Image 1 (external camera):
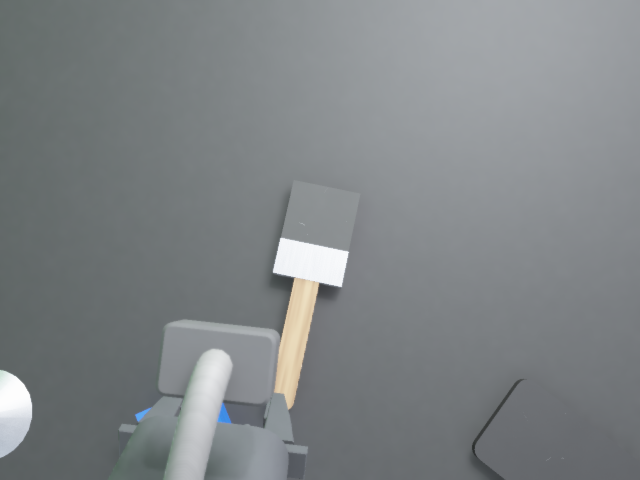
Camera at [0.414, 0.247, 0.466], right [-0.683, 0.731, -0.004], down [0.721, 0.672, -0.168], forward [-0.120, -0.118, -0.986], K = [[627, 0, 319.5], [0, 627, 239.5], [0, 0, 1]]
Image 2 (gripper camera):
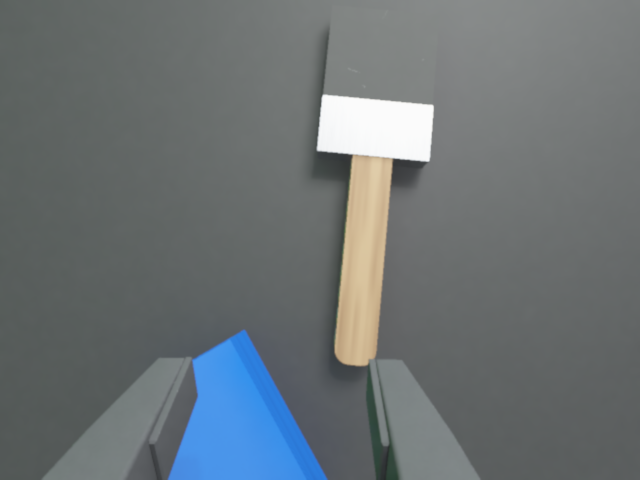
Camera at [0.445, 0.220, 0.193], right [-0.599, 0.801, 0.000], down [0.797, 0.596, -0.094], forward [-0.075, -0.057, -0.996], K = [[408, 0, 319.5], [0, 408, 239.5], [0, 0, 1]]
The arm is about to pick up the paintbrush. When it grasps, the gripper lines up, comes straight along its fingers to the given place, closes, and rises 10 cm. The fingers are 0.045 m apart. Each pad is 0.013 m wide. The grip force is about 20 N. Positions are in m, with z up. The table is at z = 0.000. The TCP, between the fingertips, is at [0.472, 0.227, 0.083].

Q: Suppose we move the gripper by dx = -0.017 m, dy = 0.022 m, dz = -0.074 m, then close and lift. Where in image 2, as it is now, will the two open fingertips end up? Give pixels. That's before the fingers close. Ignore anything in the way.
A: [308, 334] and [409, 335]

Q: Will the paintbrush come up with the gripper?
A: Yes
